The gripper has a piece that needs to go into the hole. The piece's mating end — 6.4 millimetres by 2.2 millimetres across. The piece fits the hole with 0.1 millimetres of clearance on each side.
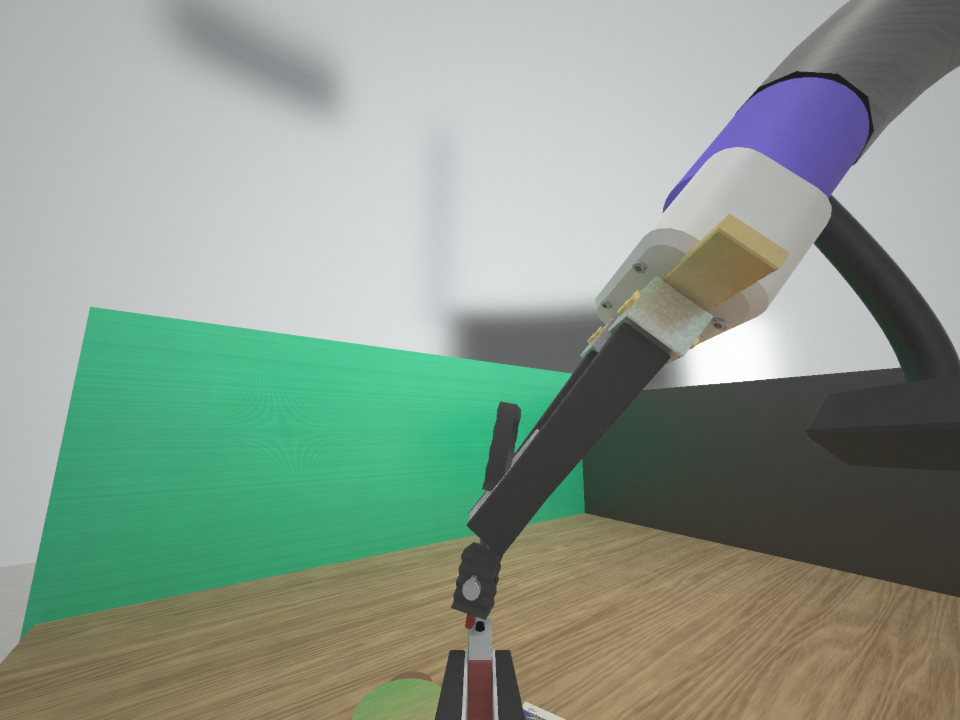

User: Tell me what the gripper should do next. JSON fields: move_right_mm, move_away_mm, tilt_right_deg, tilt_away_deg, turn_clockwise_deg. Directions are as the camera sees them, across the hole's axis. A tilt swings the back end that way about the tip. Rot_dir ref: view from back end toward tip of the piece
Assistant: {"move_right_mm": 3.2, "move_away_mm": 0.2, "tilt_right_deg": -12, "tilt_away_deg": 0, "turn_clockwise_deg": -14}
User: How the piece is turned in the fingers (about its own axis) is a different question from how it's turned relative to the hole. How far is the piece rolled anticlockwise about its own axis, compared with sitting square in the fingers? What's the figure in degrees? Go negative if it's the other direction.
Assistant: -14
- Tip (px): (469, 624)
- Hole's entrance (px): (480, 626)
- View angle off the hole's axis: 67°
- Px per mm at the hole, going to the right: 3.2
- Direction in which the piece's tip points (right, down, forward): [-0.20, 0.95, -0.23]
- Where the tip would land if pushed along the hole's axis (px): (469, 626)
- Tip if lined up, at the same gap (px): (480, 624)
